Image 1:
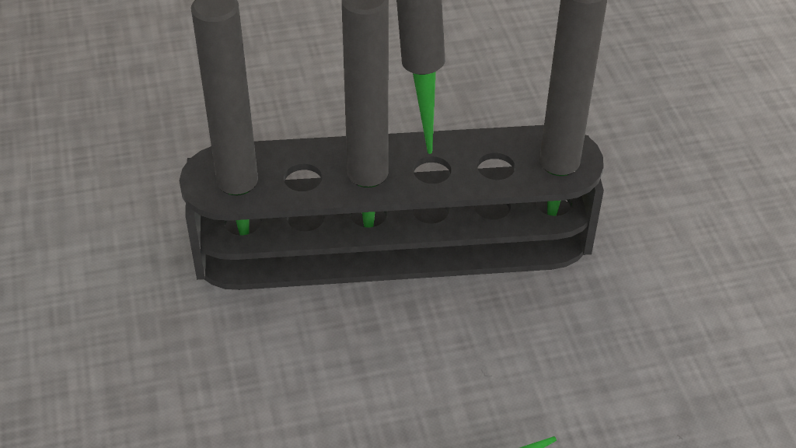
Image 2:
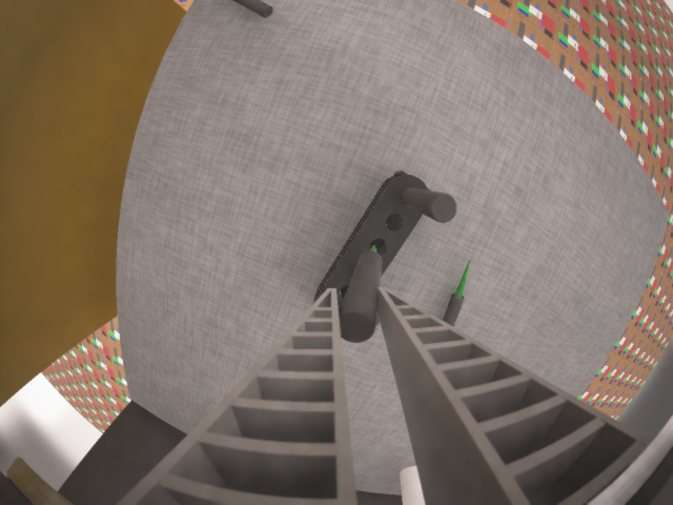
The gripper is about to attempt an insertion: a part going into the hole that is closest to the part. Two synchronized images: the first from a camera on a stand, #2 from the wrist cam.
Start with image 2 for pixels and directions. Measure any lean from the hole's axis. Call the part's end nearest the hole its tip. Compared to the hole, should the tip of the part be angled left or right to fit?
Left.
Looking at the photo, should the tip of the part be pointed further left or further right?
It should be pointed further left.
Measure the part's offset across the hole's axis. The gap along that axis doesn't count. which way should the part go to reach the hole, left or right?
right
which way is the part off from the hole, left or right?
left
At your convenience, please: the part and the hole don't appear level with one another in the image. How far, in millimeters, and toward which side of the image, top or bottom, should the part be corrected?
Toward the bottom, 1.7 mm
